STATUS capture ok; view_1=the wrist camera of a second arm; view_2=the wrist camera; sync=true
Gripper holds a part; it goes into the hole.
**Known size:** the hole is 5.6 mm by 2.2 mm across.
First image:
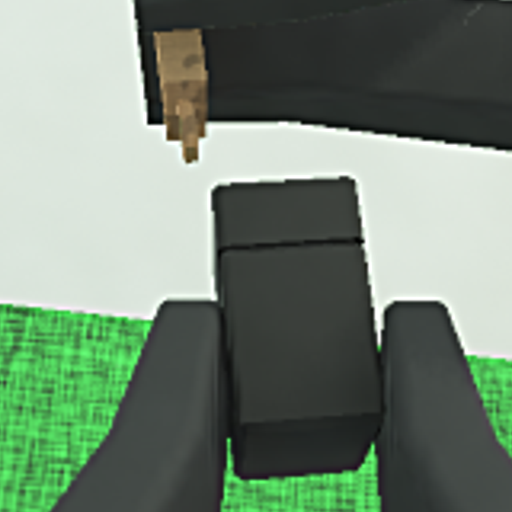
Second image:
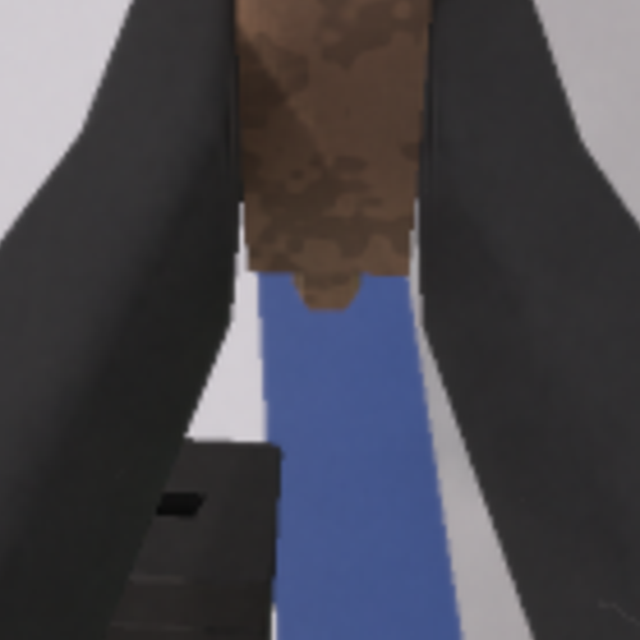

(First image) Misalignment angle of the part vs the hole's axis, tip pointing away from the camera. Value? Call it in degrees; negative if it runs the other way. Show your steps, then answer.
Tip at (191, 155)
10 mm back along its center line: (181, 76)
If it were straight, that would be at (184, 78)
The difference has a component of 2.9 px closer to the camera
At about 5.76 px/mm, that's 2.9 / 5.76 = 0.5 mm
Its tail end leans asin(0.5 / 10) = 3° that way, so its tip points farther from the camera
So: 3
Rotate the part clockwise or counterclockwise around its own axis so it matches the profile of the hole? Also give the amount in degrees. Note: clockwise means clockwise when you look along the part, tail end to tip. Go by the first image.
clockwise, 1°
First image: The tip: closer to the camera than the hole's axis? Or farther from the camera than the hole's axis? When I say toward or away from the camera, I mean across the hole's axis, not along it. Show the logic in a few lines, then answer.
The first image: tip at (191, 155), hole at (279, 225)
The second image: tip at (327, 304), hole at (170, 504)
Let g be the gap along the axis, d the offset away from the first image's camera, and s the offset to the right in the first image
s ≈ -8.4 mm
In the first image it looks 8.8 mm out along the axis: 0.87 g - 0.49 d - 0.02 s = 8.8
In the second image it looks 11.9 mm across the axis (right is positive): 0.98 d - 0.2 s = 11.9
Solving: g = 15.8 mm, d = 10.4 mm
So: farther
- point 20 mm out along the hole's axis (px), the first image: (258, 52)
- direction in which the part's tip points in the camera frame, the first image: [0.13, 0.97, -0.18]
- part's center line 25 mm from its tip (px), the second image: (333, 20)
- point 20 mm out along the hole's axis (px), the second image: (165, 335)
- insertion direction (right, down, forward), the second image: [-0.05, 0.70, 0.71]
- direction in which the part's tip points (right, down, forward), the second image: [0.00, 0.72, 0.69]
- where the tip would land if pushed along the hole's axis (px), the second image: (315, 433)
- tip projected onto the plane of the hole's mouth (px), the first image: (203, 281)
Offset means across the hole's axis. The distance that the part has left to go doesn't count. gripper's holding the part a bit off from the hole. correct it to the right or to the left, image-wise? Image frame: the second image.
to the left
